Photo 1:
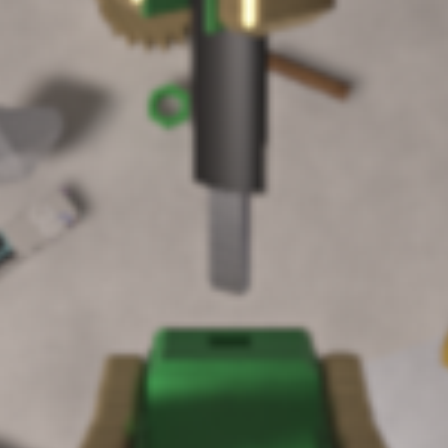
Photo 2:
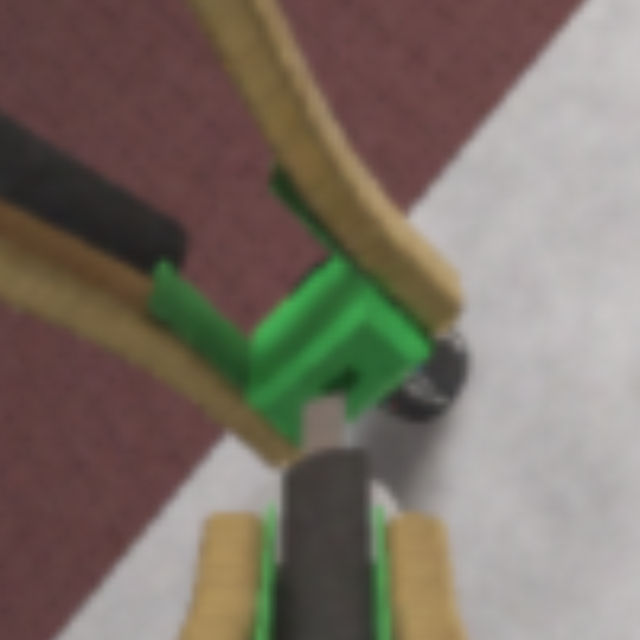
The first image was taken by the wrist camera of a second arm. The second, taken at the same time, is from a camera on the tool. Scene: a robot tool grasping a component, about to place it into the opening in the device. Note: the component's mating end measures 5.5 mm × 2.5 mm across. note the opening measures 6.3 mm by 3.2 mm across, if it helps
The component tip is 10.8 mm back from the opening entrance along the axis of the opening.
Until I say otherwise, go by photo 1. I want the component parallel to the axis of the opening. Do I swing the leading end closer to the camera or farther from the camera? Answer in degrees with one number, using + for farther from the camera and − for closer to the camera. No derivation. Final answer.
0
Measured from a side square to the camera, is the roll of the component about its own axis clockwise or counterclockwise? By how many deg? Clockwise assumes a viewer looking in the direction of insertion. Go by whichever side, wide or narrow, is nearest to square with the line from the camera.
Unclear from this view: probably between 59° clockwise and 2° clockwise. A closer look or another angle would help.
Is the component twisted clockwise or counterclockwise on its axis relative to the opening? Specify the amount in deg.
Unclear from this view: somewhere between 55° clockwise and 11° clockwise. A closer look or another angle would help.
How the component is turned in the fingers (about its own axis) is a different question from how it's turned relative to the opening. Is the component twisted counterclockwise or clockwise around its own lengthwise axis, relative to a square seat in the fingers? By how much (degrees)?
Hard to tell from this view: somewhere between 5° clockwise and 39° counterclockwise. I'd look again from closer, or from another side.
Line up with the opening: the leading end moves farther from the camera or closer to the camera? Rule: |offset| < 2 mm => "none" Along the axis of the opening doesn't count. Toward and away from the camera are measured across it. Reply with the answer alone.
farther
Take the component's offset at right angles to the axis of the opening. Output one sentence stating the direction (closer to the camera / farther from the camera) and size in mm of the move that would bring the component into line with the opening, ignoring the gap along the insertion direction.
Move it 3.3 mm farther from the camera.
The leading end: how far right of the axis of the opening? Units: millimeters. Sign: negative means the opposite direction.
0.0
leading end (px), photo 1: (229, 289)
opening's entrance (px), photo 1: (230, 341)
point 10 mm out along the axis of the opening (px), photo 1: (229, 284)
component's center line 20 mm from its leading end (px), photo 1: (229, 164)
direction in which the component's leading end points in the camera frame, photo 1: [0.01, 0.93, 0.36]
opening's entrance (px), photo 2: (341, 385)
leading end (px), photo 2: (326, 405)
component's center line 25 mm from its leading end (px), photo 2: (325, 497)
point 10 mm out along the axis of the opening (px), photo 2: (342, 416)
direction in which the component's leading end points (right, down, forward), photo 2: [0.01, -0.38, 0.92]
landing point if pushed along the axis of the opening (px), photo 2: (326, 371)
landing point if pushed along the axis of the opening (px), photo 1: (229, 352)
